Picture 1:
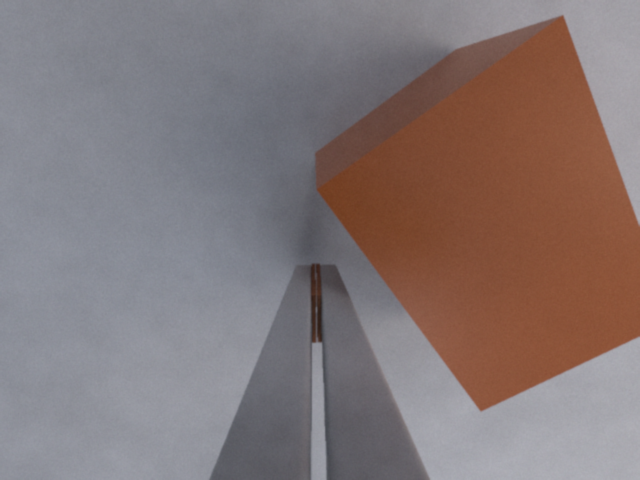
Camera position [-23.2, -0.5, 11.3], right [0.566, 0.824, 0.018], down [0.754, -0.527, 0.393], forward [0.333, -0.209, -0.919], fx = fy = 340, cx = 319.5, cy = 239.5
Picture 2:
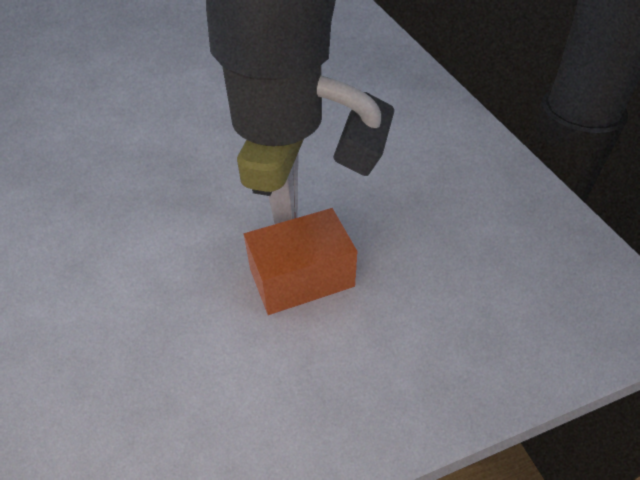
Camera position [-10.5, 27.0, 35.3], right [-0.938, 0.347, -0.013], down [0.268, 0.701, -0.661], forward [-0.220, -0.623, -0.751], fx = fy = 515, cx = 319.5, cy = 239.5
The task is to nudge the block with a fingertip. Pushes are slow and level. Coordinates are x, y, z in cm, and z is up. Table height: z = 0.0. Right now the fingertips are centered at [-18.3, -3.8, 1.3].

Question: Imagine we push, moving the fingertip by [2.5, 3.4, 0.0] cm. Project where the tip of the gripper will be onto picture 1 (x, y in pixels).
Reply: [440, 288]

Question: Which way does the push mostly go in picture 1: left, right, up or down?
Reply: right

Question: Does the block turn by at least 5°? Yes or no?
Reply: Yes
